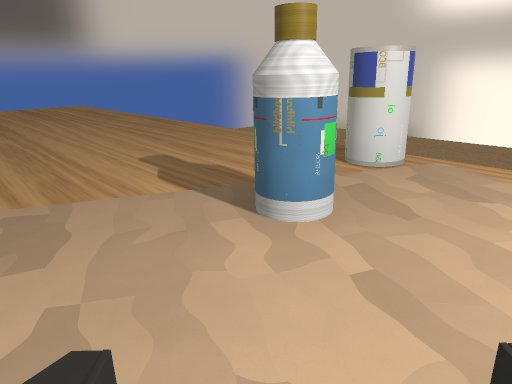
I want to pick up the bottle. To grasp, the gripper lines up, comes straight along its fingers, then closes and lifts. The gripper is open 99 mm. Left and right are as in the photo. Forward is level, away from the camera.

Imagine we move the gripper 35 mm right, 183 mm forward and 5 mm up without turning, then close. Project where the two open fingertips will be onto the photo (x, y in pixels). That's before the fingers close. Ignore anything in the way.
(252, 173) and (387, 170)

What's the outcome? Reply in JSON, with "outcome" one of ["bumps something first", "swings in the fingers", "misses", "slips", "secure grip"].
{"outcome": "secure grip"}
